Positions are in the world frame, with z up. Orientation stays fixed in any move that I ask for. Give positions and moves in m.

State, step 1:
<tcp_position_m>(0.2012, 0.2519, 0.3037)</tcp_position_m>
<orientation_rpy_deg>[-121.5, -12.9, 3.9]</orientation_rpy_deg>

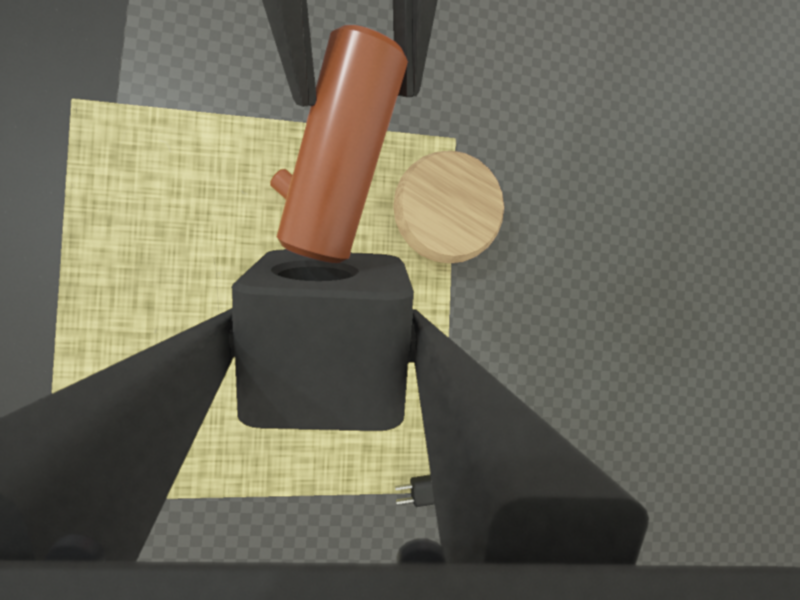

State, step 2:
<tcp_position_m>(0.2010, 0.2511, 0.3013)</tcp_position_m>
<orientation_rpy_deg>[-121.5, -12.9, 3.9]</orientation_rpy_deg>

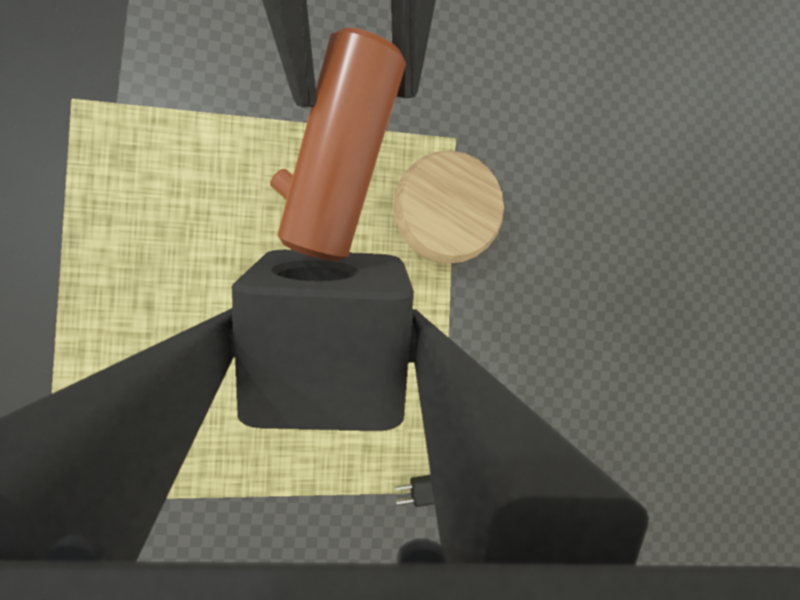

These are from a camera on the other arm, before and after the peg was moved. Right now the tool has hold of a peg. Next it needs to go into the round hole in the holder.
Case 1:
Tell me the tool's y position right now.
0.2511 m
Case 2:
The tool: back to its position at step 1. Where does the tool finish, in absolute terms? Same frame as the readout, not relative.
(0.2012, 0.2519, 0.3037)
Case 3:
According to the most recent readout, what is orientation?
[-121.5, -12.9, 3.9]
